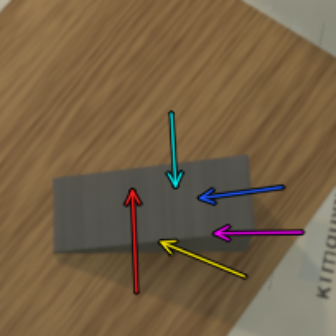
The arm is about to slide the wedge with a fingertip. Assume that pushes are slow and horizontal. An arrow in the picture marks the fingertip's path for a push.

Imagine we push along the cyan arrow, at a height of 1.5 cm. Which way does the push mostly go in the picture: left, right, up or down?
down

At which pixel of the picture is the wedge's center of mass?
(176, 207)

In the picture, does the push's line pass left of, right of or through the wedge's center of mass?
Through it

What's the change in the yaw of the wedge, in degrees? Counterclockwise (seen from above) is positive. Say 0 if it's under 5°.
0
